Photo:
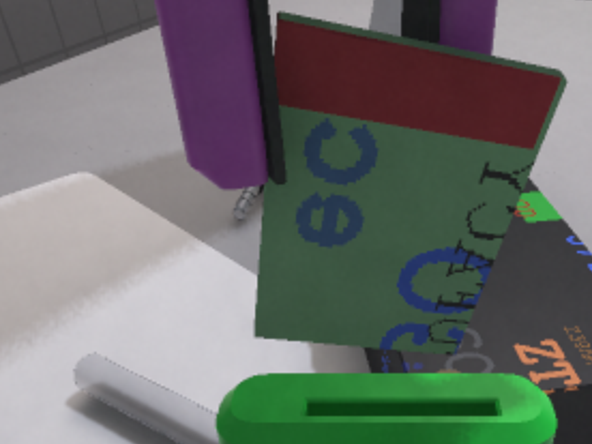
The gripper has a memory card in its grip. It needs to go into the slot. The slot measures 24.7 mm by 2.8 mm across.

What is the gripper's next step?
Swing the memory card's rear end 12° to the left and 8° away from the viewer, pivoting on its leading end. Turn it 7° clockwise, as seen from its rear end. Move the memory card 5 mm to the right. Then slide it straight in.
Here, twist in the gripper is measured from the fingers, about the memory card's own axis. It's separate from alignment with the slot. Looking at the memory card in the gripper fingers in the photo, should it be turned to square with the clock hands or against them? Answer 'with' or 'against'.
against
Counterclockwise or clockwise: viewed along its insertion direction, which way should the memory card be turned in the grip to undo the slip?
It should be turned counterclockwise in the grip.
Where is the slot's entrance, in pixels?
x=401, y=406
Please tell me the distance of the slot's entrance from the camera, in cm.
8.0 cm
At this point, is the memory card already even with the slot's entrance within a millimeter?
no
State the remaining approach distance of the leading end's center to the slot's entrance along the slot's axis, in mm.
10 mm
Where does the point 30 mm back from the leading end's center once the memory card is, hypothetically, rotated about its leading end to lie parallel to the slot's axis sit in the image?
x=346, y=48
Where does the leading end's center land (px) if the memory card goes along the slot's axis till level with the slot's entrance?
x=359, y=407
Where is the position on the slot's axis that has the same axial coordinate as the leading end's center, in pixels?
x=403, y=340
